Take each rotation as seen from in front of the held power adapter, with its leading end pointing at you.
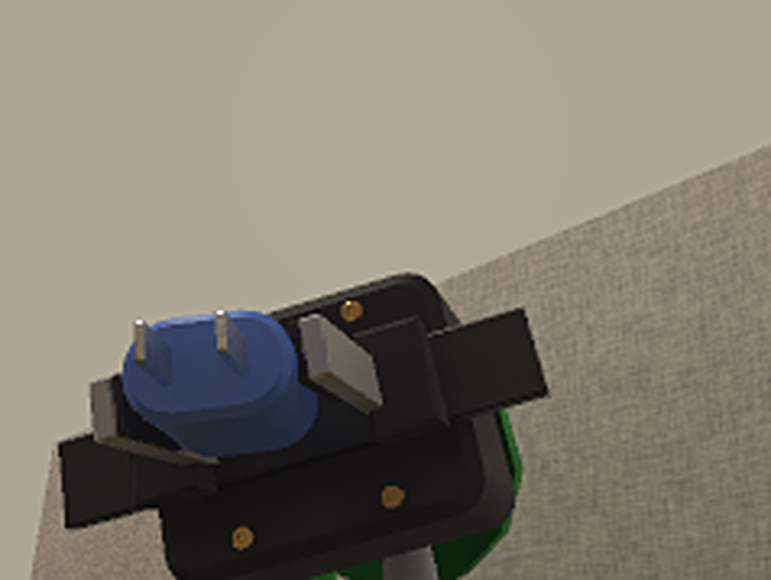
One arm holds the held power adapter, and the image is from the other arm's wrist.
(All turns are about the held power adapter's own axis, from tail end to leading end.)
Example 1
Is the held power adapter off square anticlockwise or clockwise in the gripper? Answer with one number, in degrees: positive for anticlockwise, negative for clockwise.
-7
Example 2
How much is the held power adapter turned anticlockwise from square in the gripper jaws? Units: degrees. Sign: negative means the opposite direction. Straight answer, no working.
-7
